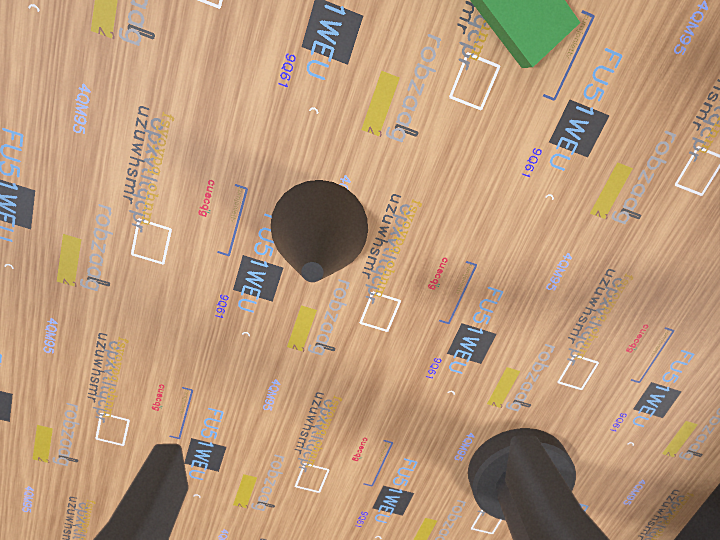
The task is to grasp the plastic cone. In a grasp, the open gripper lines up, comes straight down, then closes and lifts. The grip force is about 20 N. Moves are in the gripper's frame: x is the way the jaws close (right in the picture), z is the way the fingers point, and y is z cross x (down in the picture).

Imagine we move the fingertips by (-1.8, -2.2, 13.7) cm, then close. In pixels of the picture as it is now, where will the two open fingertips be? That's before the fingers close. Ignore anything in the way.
(221, 261) and (406, 259)

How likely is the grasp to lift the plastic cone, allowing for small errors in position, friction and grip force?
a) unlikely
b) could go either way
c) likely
c
